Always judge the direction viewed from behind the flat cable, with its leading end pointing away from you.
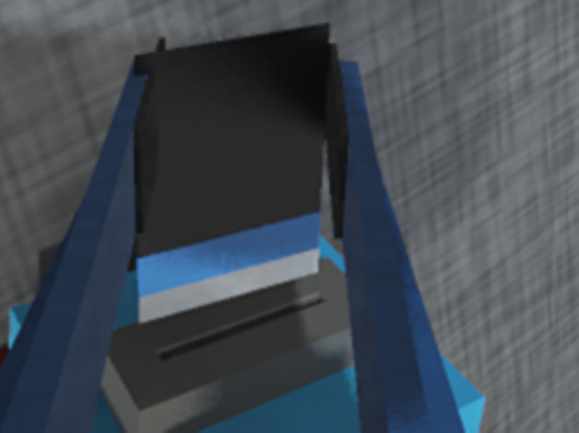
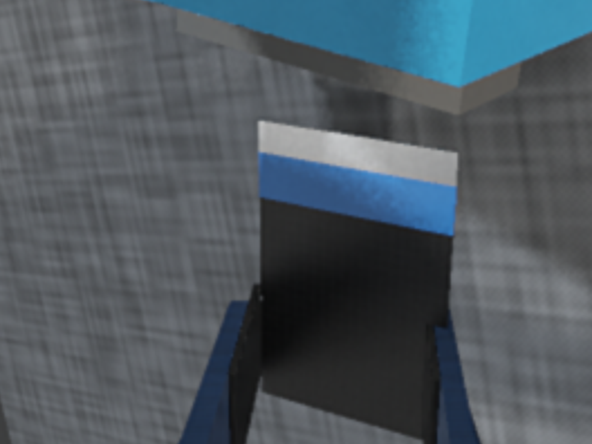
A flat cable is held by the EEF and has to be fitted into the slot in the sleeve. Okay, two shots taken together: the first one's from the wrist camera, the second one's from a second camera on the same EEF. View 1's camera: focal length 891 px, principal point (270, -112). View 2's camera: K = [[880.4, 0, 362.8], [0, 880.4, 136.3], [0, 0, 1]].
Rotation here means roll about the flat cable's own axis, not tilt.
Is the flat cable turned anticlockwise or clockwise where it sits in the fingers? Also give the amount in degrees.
anticlockwise, 24 degrees
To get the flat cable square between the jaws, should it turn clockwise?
yes
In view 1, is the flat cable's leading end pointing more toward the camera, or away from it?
away
